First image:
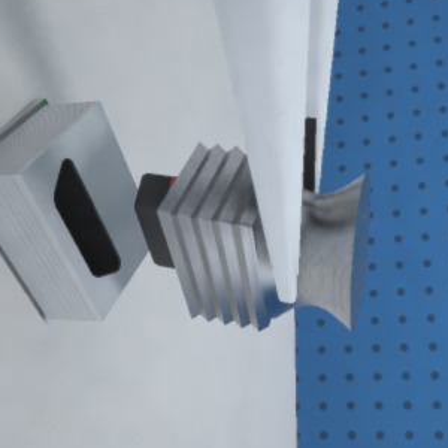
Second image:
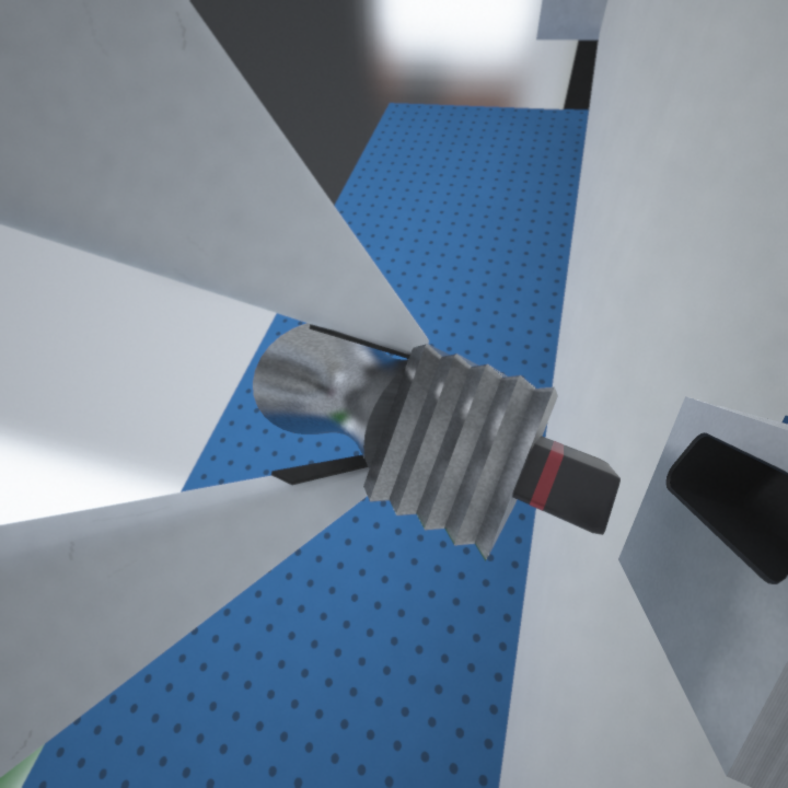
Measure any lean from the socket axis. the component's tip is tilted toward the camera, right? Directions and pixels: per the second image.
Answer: yes
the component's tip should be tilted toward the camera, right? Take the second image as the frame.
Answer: no
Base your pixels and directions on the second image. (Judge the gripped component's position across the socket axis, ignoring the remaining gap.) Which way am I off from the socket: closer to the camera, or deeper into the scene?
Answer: Deeper into the scene.
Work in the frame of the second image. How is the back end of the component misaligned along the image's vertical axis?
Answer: Tilted up
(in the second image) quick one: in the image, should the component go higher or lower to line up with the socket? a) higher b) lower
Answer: a
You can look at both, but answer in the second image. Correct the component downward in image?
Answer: No
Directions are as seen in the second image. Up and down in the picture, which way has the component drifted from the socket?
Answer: Down
